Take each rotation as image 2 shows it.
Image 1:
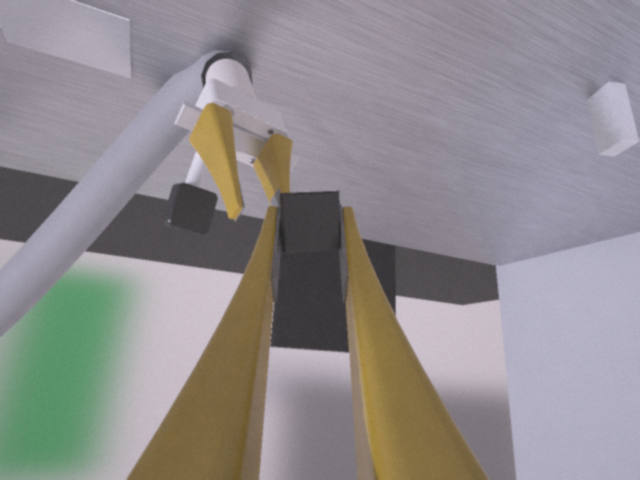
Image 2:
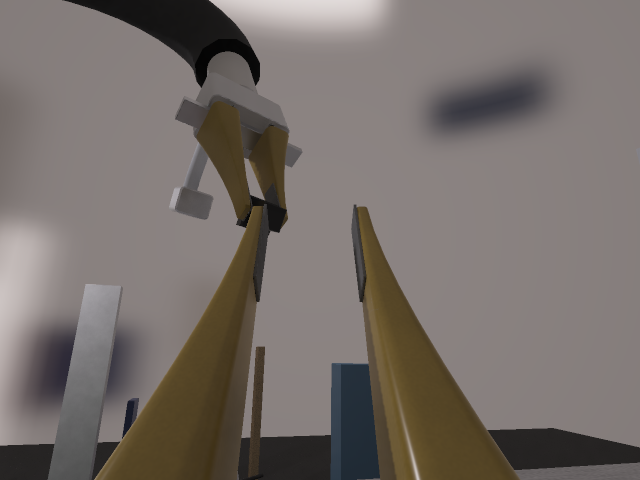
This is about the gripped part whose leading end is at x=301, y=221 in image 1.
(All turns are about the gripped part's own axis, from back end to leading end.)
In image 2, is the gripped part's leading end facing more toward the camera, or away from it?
toward
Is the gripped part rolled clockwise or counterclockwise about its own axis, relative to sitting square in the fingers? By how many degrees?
3 degrees clockwise
